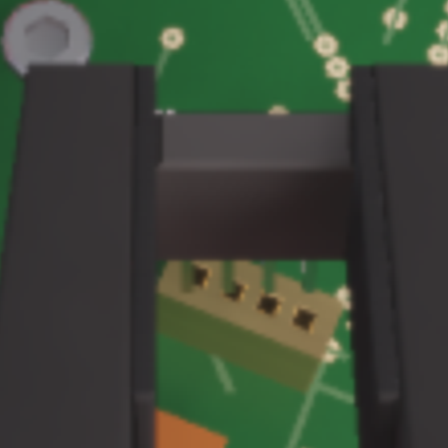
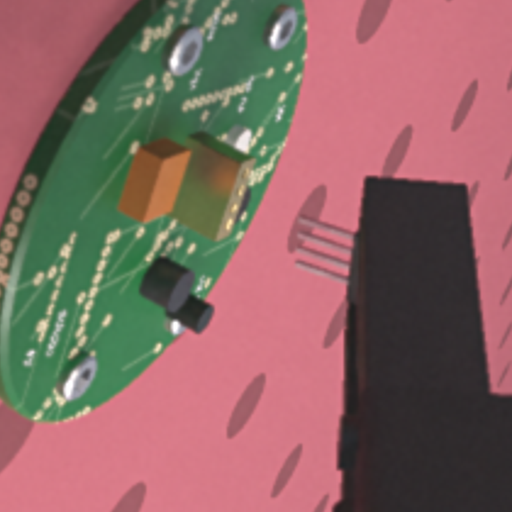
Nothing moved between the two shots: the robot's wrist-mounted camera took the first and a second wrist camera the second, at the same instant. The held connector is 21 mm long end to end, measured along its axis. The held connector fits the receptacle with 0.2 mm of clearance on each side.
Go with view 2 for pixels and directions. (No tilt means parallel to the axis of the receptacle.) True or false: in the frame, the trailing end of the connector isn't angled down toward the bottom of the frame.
True

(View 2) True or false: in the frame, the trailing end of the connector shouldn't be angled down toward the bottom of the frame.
False

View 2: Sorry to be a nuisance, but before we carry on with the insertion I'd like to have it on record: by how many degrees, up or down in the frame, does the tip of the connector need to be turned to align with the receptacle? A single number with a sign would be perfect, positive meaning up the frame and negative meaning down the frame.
+8°

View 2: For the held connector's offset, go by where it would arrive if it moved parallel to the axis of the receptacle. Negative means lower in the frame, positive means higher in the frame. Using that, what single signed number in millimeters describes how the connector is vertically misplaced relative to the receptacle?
-1.0 mm

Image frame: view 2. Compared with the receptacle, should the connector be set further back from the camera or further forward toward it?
Further back
